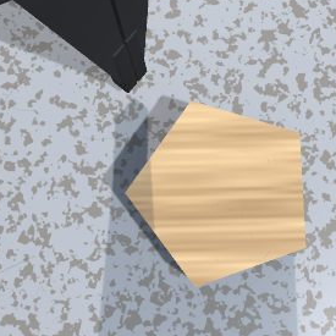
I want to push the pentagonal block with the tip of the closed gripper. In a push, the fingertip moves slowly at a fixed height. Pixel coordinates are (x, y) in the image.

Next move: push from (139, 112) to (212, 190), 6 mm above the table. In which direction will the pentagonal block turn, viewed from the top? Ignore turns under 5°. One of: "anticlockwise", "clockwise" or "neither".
neither
